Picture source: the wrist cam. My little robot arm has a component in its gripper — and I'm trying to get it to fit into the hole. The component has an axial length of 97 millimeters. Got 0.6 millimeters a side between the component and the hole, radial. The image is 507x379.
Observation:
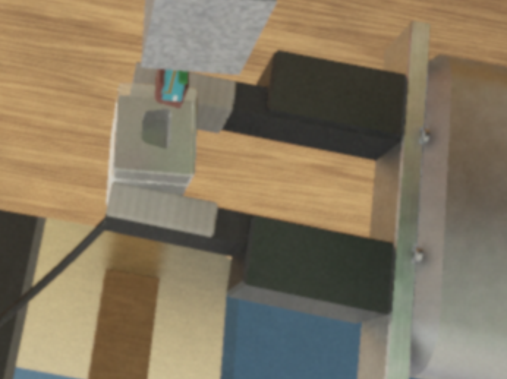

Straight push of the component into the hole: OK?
Yes. It's lined up and straight, so guide it straight in.
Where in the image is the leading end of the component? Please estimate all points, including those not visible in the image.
(168, 88)
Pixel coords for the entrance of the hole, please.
(156, 127)
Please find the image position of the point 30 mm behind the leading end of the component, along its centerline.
(187, 27)
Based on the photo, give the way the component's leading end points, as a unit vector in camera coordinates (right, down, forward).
[-0.01, 0.33, 0.94]
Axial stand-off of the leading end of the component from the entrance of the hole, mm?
26.5 mm
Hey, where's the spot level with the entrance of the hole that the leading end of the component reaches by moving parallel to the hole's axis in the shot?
(156, 127)
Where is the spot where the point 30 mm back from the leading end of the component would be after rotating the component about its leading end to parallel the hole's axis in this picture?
(187, 27)
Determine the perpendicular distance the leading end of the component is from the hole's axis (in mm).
0.0 mm
